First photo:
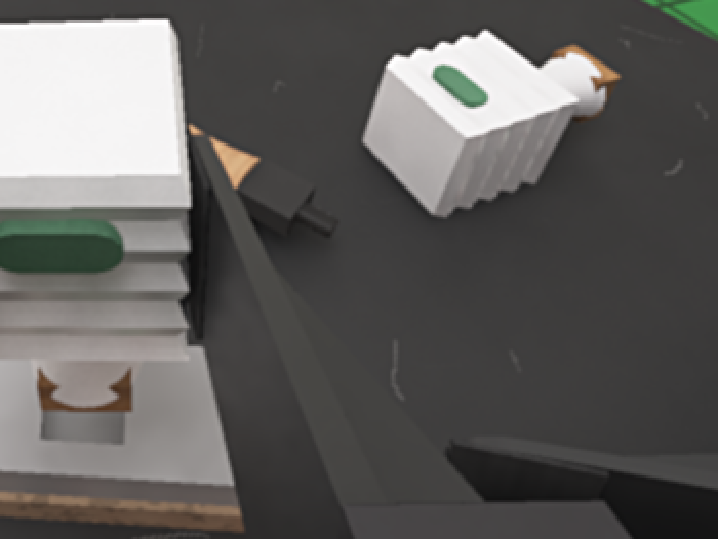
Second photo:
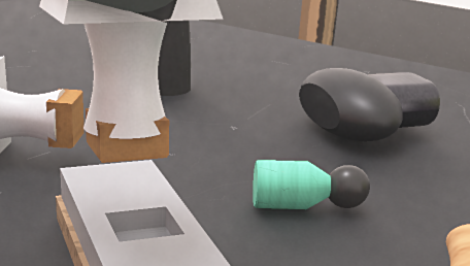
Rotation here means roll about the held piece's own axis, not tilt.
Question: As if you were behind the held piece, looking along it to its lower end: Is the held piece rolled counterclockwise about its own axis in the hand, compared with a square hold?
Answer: no

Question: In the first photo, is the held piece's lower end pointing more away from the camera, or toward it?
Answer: away

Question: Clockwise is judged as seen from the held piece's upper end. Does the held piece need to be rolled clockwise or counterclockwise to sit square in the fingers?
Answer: counterclockwise

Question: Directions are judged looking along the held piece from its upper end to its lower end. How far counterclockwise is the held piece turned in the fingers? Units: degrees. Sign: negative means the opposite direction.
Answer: -4
